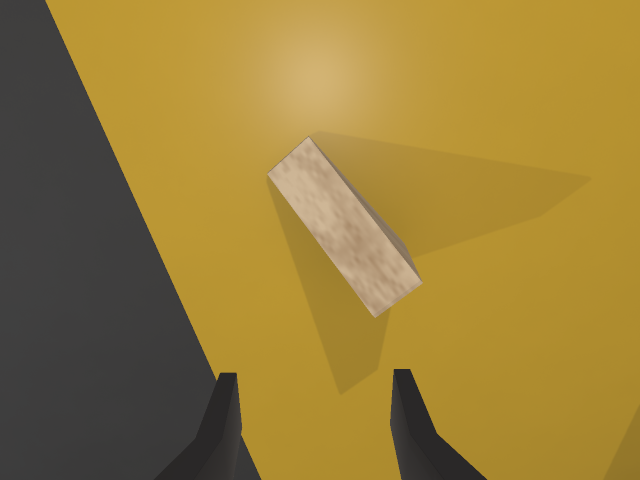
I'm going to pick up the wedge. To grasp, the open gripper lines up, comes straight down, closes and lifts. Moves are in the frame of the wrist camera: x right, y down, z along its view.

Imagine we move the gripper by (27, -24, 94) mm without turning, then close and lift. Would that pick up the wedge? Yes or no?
No

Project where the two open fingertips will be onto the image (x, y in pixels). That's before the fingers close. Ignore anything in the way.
(320, 294) and (415, 293)

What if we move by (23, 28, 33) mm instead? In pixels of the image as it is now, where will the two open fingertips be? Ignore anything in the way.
(310, 440) and (435, 438)

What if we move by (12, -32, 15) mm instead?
(278, 299) and (416, 296)

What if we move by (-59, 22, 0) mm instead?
(64, 466) and (217, 463)

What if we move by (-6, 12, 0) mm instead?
(221, 436) and (374, 433)

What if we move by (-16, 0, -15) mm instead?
(179, 418) and (348, 415)

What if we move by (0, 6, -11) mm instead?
(233, 430) and (397, 427)
